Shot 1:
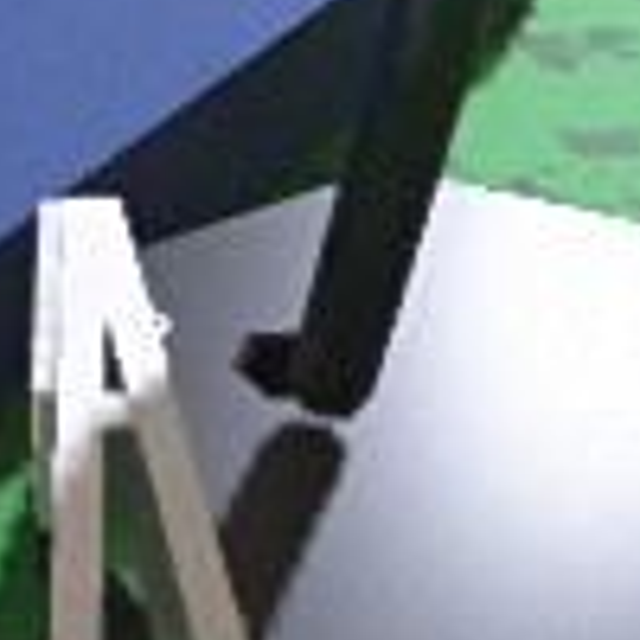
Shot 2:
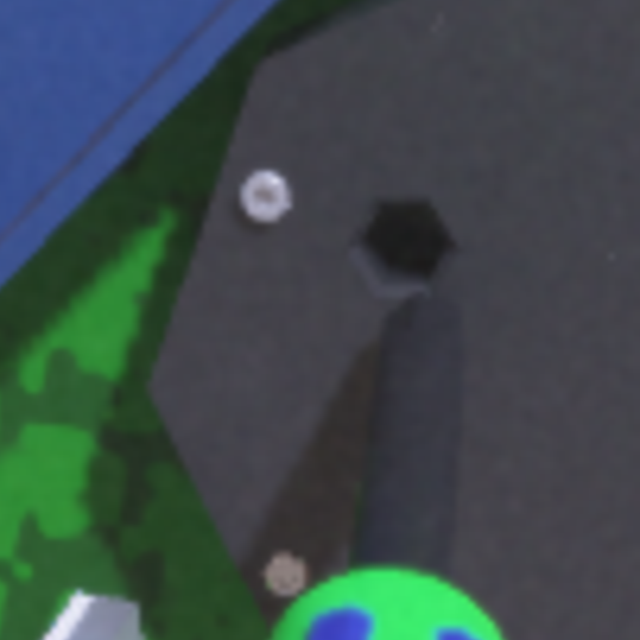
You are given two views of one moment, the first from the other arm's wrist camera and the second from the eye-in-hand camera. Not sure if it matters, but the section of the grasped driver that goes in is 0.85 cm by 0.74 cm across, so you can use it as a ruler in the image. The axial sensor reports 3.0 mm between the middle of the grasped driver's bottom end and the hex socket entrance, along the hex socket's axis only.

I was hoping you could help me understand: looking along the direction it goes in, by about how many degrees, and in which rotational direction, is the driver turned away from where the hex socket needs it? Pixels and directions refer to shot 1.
20° clockwise

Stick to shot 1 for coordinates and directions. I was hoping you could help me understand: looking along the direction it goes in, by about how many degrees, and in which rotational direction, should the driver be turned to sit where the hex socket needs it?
20° counterclockwise

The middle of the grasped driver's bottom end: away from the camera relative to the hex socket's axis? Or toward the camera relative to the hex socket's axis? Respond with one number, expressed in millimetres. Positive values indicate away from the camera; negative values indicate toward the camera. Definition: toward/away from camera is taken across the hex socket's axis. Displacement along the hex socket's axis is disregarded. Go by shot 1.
-6

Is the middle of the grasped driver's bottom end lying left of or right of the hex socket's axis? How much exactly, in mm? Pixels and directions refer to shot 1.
5 mm right

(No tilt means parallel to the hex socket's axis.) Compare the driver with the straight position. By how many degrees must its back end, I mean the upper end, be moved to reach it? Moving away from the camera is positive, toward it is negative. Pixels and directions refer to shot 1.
+5°

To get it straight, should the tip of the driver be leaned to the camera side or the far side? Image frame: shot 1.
Lean it 5° to the camera side.

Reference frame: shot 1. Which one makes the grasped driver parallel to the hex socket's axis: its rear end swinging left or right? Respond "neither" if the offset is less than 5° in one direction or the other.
neither
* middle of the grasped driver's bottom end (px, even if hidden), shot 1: [328, 391]
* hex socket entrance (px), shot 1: [285, 364]
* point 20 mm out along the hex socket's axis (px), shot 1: [317, 209]
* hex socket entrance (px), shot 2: [402, 249]
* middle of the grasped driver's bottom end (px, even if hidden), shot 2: [426, 329]
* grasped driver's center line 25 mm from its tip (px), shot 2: [414, 436]
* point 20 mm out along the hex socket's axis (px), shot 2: [390, 307]
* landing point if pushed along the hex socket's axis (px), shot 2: [427, 321]
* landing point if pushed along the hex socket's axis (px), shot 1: [323, 413]

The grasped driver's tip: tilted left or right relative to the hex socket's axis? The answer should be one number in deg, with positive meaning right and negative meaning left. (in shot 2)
-1

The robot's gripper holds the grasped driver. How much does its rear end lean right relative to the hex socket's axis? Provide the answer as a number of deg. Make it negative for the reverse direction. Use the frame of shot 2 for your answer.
1

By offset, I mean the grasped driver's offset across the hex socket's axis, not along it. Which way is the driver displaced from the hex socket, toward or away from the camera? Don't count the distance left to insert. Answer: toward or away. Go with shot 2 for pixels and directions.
away

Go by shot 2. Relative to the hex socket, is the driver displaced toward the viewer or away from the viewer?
Away from the viewer
